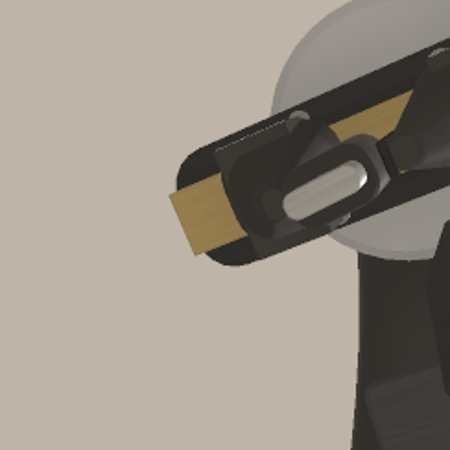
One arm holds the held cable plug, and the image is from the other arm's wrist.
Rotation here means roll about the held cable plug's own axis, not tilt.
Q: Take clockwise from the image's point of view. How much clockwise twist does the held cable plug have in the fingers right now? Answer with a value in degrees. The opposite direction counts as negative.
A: -5
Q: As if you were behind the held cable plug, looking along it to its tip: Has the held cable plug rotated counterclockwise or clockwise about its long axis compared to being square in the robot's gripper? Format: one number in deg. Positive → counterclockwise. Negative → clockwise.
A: -5
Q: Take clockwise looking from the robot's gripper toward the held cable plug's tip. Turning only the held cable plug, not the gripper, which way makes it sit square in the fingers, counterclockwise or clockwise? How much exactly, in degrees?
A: 5° counterclockwise
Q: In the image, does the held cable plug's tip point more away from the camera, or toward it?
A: toward
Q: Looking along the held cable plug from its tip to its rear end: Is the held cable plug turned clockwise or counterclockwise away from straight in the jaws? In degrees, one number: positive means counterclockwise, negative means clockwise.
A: +5
